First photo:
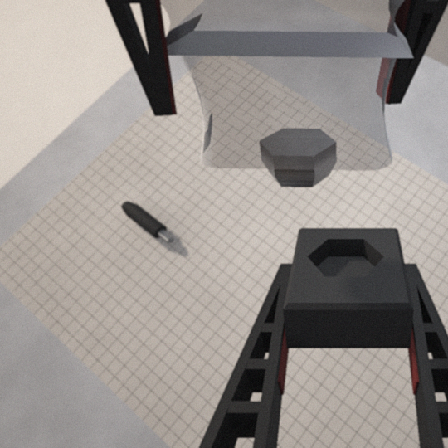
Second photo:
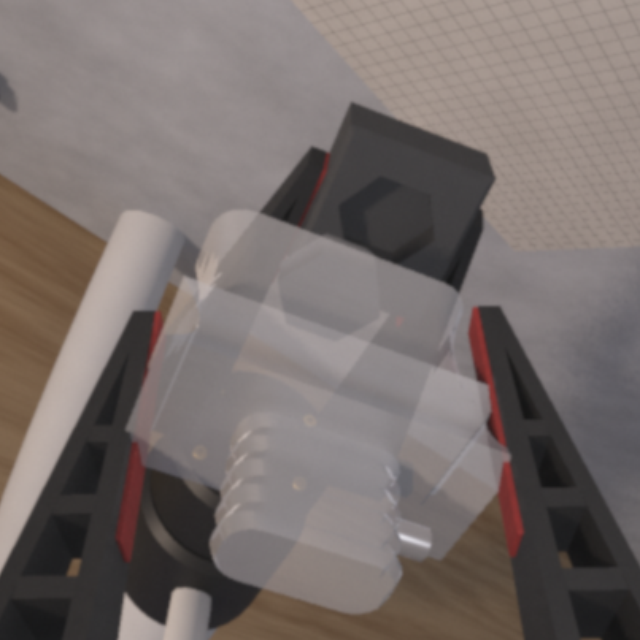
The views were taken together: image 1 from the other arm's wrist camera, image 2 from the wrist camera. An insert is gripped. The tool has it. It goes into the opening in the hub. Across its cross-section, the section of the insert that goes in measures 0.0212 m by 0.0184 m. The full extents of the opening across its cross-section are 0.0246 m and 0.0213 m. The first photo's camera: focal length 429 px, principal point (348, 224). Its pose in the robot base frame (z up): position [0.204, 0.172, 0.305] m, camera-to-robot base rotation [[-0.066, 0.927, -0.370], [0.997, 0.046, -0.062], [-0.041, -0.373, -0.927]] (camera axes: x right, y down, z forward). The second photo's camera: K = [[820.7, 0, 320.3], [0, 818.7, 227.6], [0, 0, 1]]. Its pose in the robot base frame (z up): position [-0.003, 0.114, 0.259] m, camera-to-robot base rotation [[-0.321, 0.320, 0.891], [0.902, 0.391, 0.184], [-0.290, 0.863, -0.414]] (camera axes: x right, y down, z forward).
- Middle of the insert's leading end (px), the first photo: (300, 174)
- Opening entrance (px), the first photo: (345, 256)
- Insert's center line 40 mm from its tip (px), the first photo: (289, 23)
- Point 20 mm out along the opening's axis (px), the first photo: (345, 200)
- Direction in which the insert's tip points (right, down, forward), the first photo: [0.00, 0.82, 0.57]
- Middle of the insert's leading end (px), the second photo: (331, 268)
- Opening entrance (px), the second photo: (386, 223)
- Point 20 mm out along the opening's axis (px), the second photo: (390, 267)
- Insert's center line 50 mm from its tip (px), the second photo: (314, 461)
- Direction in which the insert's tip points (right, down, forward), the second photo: [0.06, -0.54, 0.84]
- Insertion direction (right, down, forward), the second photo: [0.04, -0.47, 0.88]
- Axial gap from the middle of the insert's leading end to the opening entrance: 28.4 mm
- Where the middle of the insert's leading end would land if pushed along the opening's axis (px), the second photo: (334, 204)
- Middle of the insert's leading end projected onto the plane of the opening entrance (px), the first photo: (304, 256)

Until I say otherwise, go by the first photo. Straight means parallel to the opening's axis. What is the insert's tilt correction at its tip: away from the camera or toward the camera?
The tip needs 5° toward the camera.

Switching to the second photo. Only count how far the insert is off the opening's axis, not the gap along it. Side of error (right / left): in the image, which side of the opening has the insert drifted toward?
Left

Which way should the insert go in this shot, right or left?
It should go right.
